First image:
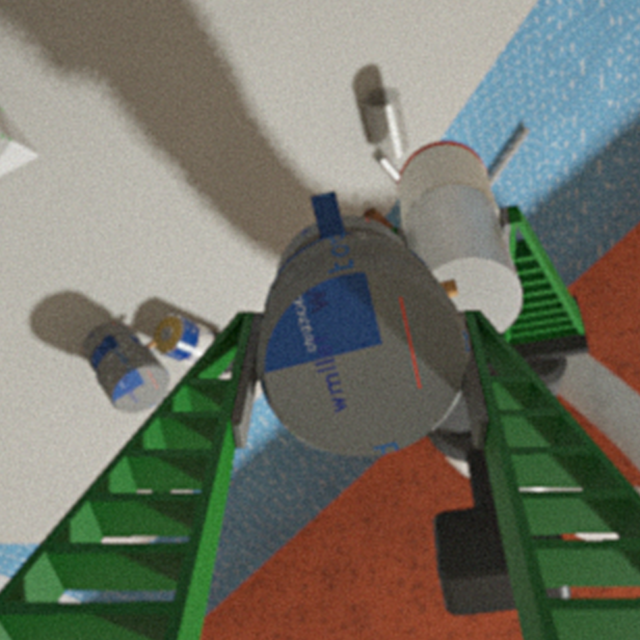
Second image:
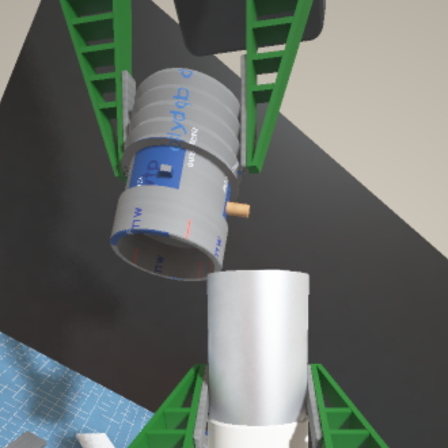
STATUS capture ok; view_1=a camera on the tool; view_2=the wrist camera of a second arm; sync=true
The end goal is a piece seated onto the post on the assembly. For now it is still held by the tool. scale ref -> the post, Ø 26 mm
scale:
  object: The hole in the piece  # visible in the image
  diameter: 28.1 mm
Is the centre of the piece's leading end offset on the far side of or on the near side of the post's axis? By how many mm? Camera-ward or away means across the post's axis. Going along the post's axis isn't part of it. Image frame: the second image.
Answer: 18 mm to the far side
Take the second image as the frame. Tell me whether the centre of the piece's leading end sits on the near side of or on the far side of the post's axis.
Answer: Far side
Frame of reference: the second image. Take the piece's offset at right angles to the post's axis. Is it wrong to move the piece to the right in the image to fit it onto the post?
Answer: No
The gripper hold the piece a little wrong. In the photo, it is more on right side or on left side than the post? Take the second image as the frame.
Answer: Left side
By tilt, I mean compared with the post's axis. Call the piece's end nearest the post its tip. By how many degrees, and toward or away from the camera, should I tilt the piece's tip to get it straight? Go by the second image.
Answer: 16 degrees, away from the camera.
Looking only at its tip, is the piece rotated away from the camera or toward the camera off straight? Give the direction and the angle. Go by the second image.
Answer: Toward the camera, 16°
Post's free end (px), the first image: [467, 304]
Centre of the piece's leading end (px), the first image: [346, 286]
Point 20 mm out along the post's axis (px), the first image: [479, 358]
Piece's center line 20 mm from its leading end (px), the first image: [353, 315]
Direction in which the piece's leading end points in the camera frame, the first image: [-0.10, -0.39, 0.91]
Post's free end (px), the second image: [257, 275]
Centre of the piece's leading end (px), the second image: [167, 258]
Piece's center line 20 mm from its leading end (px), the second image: [178, 195]
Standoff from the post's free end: 6 mm
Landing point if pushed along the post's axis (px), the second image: [167, 281]
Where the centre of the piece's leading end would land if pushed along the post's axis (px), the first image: [346, 270]
